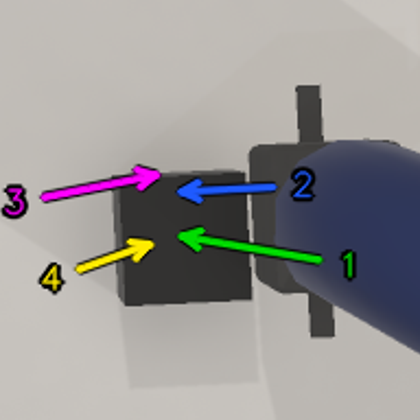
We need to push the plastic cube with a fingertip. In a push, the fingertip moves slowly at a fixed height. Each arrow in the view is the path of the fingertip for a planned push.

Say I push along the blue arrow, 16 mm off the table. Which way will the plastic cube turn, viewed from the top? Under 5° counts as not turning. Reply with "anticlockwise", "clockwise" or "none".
anticlockwise
